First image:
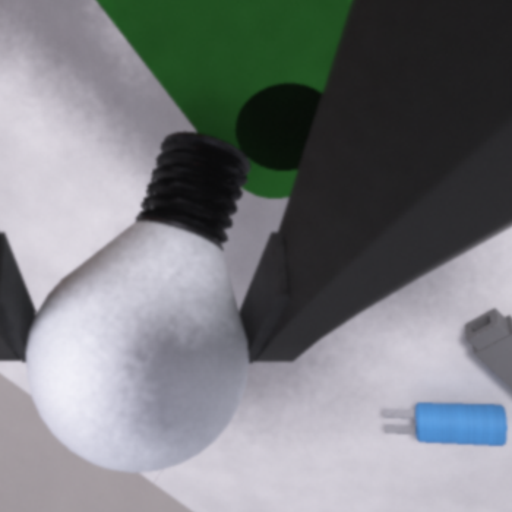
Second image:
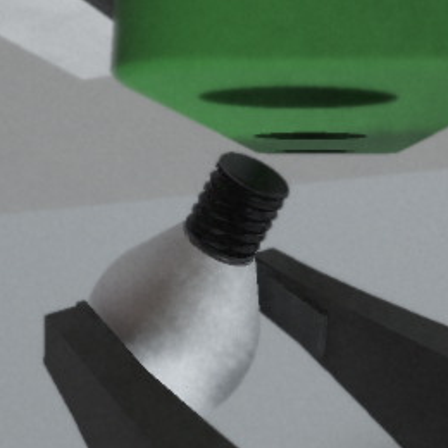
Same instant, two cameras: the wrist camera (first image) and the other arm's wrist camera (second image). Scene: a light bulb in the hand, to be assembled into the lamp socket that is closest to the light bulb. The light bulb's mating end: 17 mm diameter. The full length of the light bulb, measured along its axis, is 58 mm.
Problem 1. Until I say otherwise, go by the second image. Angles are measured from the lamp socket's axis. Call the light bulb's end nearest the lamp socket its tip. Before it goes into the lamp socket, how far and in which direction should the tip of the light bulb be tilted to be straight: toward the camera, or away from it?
22° away from the camera
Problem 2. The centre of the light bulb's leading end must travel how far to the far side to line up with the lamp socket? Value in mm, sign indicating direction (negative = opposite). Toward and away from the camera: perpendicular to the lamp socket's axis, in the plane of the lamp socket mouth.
4.8
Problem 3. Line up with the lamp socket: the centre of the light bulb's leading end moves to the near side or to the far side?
Far side
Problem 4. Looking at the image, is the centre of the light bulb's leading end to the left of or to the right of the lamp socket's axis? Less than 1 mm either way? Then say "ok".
Left
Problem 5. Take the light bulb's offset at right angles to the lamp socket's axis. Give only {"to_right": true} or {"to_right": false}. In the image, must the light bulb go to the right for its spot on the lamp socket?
{"to_right": true}
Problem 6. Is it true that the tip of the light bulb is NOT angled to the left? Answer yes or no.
yes
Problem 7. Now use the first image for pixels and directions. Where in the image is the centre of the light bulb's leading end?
(207, 152)
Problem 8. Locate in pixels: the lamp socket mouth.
(285, 129)
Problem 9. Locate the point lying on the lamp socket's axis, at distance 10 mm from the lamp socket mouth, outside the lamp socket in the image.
(283, 162)
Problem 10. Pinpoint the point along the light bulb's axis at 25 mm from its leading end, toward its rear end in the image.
(162, 283)
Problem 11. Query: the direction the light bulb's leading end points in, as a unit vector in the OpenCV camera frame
[0.32, -0.94, 0.11]
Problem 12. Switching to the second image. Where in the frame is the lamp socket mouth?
(315, 151)
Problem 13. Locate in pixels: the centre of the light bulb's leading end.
(256, 172)
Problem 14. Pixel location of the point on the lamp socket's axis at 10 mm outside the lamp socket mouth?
(315, 199)
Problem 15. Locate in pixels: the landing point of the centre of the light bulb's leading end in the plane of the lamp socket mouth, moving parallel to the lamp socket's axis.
(256, 150)
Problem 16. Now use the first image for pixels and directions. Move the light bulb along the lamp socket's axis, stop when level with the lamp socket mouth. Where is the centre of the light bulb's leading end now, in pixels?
(210, 138)
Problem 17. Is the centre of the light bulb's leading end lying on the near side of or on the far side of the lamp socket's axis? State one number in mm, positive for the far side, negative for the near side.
3.3
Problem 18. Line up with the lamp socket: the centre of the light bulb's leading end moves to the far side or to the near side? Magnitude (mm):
3.3 mm to the near side
